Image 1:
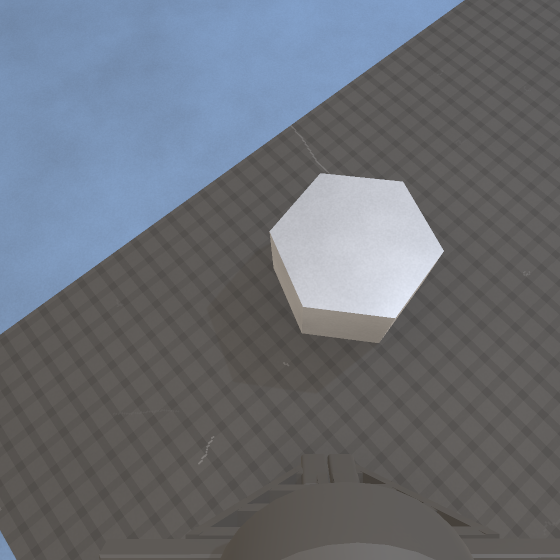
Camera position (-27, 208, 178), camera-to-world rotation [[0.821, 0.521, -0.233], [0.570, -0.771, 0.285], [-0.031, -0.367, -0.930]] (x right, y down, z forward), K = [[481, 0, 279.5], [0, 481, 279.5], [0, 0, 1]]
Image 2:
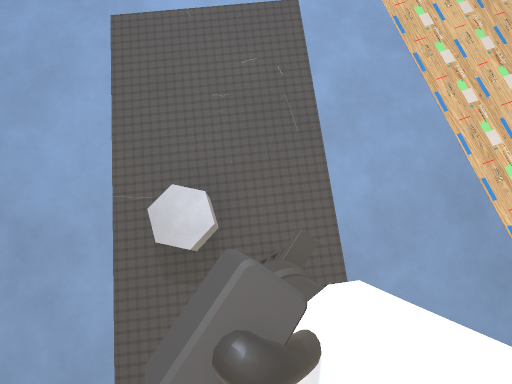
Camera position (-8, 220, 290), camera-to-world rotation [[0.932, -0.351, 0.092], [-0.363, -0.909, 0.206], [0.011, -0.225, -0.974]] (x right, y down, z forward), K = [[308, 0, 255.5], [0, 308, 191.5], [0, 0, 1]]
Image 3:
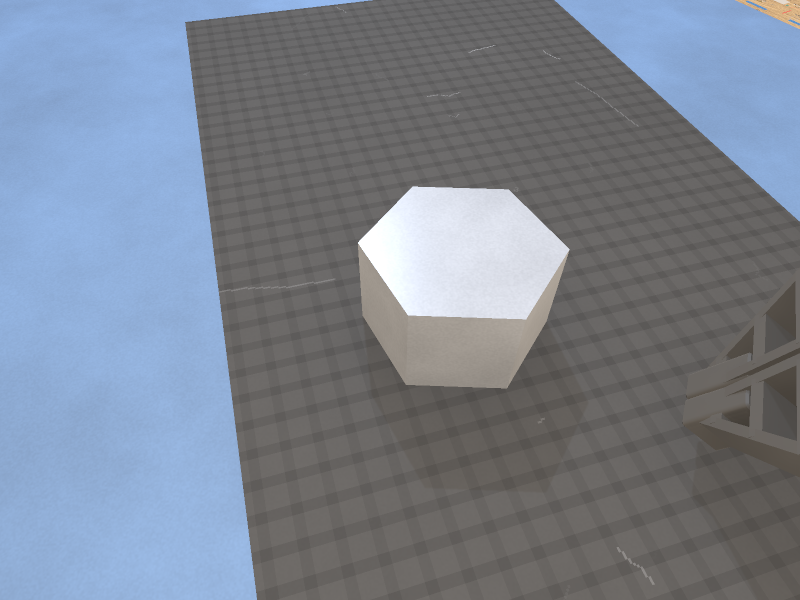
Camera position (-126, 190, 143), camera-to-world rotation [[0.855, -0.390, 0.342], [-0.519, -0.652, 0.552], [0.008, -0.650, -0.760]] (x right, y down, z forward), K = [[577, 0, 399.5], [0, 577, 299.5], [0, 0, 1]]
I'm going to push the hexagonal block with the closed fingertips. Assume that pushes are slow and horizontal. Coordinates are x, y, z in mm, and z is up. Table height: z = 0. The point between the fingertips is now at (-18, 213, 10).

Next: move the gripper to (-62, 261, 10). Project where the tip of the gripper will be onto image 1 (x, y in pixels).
(297, 285)

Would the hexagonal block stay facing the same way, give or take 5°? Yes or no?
No
